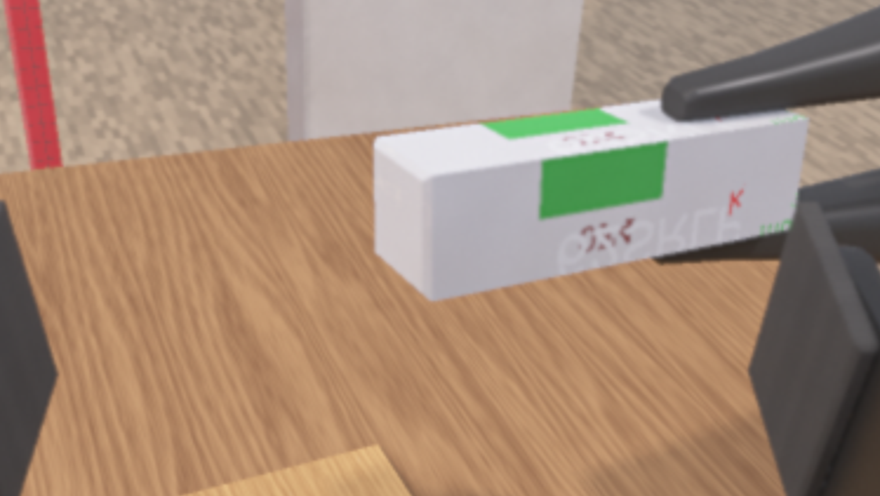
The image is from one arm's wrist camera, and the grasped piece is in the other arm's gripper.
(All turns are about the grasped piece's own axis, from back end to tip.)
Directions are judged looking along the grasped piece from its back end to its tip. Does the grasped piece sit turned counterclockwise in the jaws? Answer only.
no
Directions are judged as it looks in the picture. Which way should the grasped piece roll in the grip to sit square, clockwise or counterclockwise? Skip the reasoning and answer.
clockwise
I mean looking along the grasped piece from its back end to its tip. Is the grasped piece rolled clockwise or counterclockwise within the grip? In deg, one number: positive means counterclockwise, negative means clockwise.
-7.6
